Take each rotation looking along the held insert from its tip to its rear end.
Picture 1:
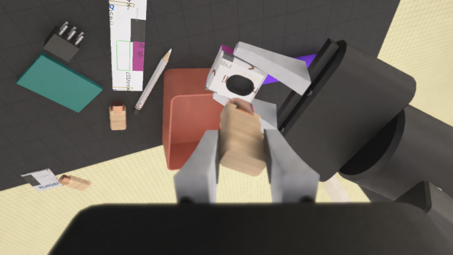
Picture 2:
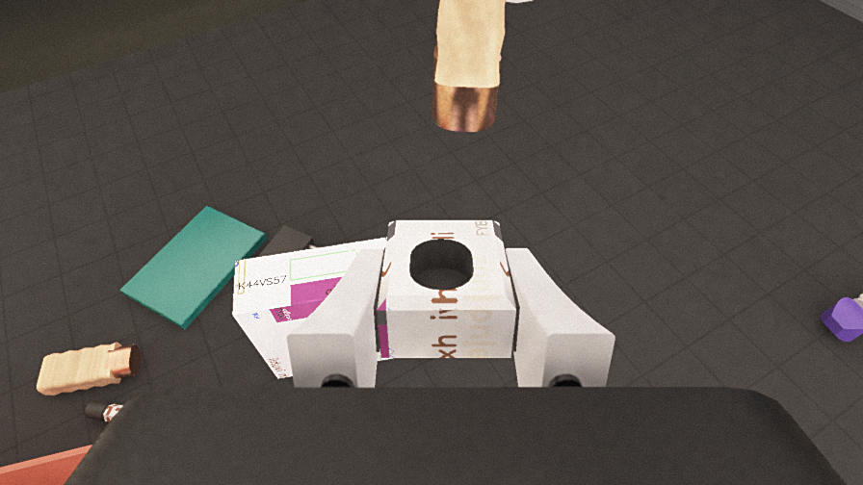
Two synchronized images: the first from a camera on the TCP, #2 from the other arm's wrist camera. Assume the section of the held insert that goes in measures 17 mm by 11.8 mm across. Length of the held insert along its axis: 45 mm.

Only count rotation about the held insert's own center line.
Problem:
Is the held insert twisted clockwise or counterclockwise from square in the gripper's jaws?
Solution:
Counterclockwise
